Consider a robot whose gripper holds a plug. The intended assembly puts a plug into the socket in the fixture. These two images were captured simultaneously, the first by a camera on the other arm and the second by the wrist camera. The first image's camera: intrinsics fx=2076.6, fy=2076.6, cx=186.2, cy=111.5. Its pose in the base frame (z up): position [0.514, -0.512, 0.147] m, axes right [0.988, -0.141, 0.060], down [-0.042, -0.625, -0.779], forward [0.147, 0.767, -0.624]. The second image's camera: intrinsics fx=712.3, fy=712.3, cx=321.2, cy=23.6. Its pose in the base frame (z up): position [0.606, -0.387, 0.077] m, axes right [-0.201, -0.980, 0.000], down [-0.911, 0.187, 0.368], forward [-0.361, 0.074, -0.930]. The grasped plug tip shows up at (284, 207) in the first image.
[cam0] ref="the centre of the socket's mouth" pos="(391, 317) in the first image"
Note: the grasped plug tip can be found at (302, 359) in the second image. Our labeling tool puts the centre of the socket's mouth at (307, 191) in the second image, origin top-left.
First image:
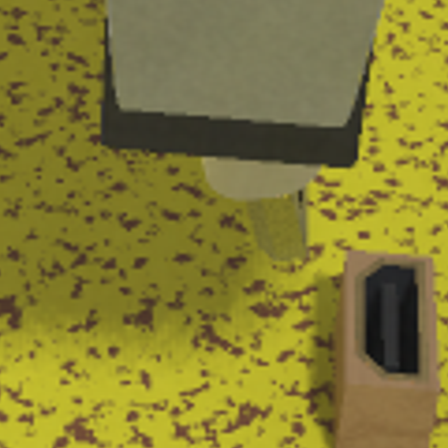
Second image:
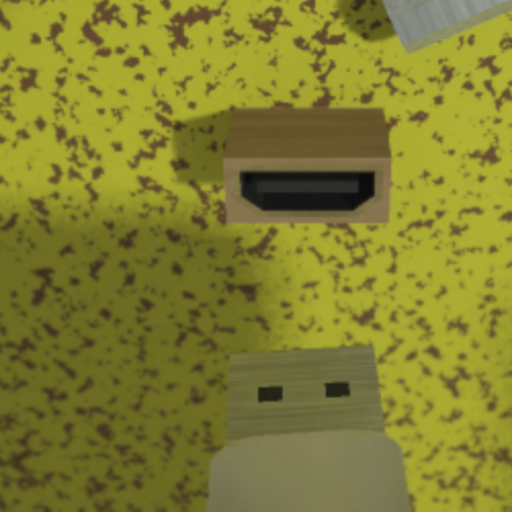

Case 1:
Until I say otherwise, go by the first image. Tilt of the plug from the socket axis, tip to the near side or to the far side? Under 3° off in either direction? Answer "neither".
Far side
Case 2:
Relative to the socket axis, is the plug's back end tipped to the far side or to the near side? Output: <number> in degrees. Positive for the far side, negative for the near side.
-5
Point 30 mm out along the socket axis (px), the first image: (433, 65)
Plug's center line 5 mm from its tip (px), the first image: (274, 168)
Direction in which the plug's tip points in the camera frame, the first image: [0.20, 0.73, 0.65]
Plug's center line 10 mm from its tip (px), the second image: (307, 470)
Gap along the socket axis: 12.3 mm
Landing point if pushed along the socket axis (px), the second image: (304, 273)
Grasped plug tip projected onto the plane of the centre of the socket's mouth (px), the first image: (272, 304)
